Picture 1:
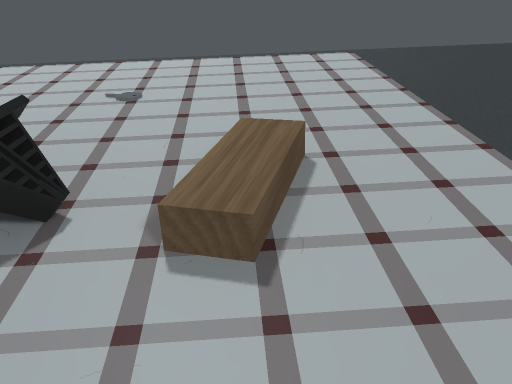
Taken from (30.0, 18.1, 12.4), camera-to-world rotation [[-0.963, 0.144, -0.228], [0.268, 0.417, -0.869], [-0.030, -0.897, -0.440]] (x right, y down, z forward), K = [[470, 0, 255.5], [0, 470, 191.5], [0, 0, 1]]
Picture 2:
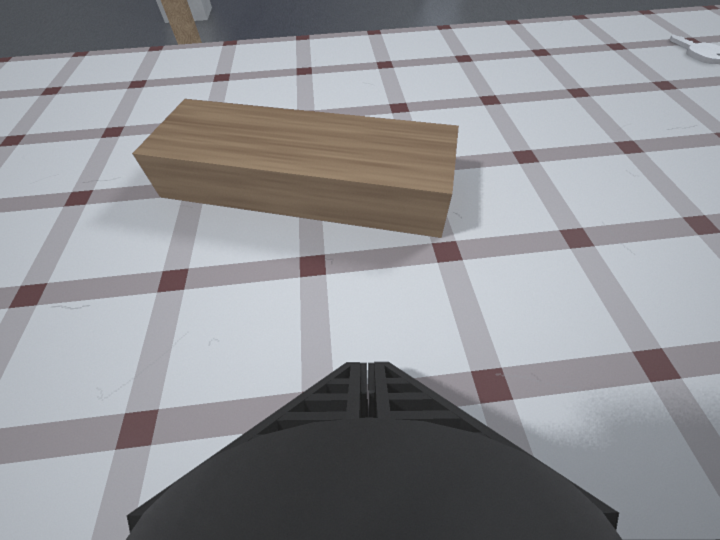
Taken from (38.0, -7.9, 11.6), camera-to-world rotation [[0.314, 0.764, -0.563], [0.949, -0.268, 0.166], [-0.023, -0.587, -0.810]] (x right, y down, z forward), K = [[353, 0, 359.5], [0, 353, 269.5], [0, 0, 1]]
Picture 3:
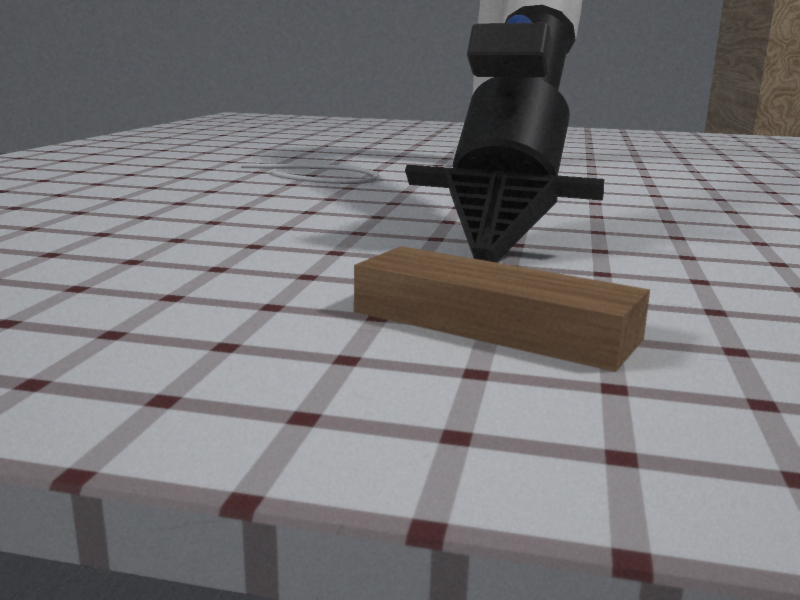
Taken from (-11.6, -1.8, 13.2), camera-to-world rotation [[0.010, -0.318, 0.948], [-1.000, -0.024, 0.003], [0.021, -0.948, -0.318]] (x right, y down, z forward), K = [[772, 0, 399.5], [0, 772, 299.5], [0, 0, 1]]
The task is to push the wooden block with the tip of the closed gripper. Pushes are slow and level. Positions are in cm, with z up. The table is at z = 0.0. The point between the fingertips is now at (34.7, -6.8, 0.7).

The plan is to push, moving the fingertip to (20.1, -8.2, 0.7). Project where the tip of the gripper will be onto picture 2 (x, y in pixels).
(253, 134)

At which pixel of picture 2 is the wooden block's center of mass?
(303, 163)

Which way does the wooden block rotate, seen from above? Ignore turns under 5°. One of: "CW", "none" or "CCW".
CW

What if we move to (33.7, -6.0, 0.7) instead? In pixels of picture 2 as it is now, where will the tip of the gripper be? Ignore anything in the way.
(379, 347)

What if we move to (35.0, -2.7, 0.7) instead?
(489, 352)
